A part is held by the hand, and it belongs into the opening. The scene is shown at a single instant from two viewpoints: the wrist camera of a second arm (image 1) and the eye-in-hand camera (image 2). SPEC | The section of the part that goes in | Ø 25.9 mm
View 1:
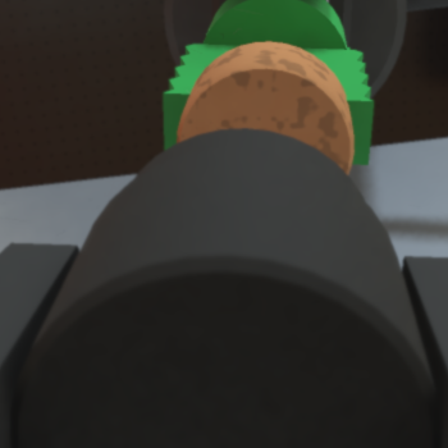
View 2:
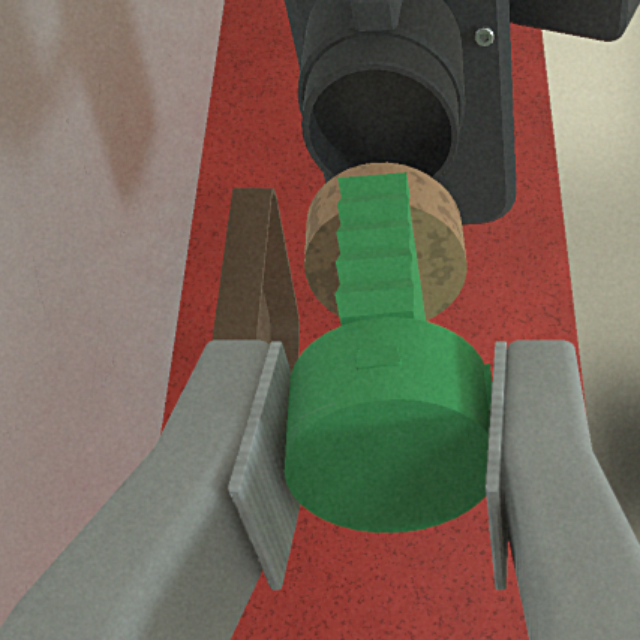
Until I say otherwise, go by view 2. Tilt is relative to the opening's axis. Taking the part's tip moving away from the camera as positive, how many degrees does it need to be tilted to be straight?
-2°
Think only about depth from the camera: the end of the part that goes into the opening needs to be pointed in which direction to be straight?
Toward the camera
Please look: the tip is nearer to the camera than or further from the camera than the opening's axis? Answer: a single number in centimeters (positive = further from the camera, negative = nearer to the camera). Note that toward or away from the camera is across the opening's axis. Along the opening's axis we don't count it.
-0.2
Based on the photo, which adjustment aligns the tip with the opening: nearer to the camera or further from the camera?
further
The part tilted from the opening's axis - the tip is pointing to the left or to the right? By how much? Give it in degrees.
left, 2°
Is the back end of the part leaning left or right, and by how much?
Right, 2°
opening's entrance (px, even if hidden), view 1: (243, 253)
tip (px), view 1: (264, 151)
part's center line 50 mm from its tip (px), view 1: (275, 56)
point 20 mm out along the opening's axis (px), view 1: (249, 187)
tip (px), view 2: (385, 225)
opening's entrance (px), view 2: (381, 134)
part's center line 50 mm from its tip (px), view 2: (393, 447)
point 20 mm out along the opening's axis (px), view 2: (378, 198)
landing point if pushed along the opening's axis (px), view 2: (388, 126)
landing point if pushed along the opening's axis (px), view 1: (260, 241)
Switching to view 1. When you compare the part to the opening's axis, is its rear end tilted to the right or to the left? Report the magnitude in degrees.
right, 1°
